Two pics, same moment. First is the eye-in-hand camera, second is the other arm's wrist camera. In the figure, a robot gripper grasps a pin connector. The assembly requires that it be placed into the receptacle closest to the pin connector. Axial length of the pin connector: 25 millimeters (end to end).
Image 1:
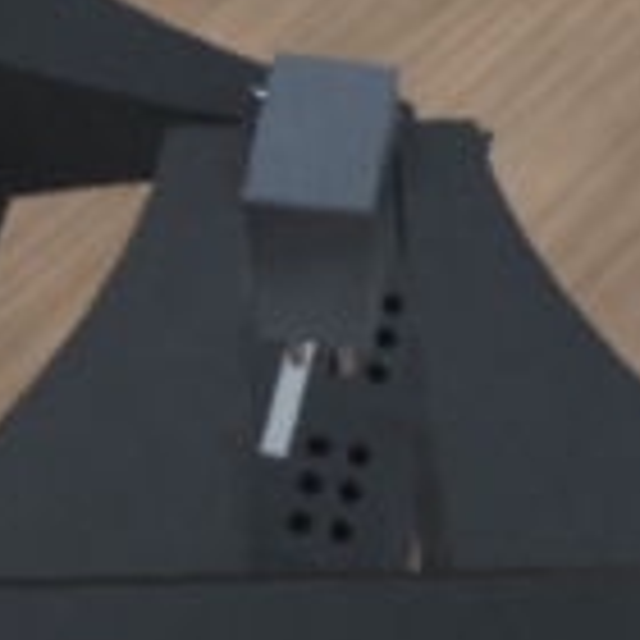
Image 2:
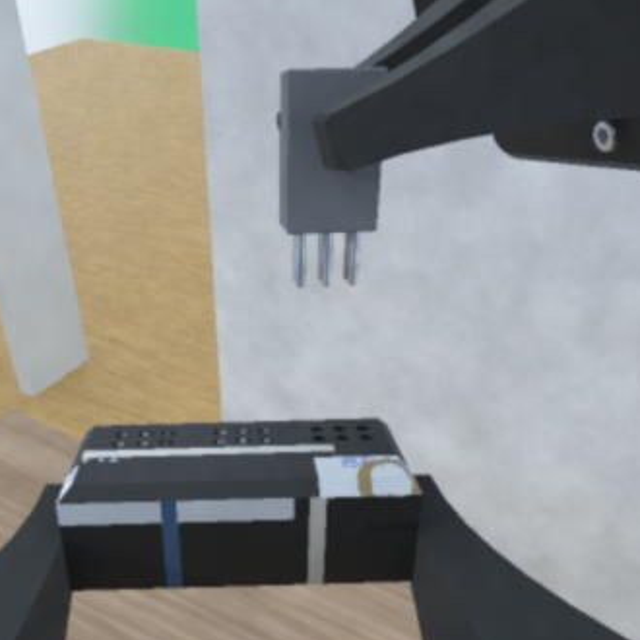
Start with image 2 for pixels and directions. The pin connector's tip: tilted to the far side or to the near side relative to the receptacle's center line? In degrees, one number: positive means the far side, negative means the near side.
1
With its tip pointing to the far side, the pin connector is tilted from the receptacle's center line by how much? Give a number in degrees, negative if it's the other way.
1
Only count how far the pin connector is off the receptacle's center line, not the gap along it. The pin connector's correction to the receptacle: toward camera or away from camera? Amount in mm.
Away from camera, 1.1 mm.
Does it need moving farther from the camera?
Yes.
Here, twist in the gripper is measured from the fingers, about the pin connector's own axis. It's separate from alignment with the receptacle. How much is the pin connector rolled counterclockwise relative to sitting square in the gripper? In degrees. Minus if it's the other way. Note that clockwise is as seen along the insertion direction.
-11
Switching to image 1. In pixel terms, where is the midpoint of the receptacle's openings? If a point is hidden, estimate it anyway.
(329, 487)
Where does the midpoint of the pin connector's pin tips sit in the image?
(329, 322)
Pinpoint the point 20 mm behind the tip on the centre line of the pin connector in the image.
(323, 172)
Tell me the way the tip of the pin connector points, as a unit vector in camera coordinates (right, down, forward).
[0.04, 0.54, 0.84]
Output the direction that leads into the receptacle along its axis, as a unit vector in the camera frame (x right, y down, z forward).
[0.03, 0.54, 0.84]
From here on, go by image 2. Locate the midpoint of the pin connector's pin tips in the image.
(324, 282)
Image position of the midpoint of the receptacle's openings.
(341, 432)
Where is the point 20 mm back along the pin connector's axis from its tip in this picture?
(330, 114)
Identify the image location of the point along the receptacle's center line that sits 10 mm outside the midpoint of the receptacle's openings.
(344, 368)
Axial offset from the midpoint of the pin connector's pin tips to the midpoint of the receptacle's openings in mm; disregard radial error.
22.4 mm
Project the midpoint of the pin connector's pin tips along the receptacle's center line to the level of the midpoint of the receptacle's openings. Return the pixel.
(318, 434)
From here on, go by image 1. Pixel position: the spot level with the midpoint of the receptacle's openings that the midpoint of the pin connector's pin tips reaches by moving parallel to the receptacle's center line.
(331, 448)
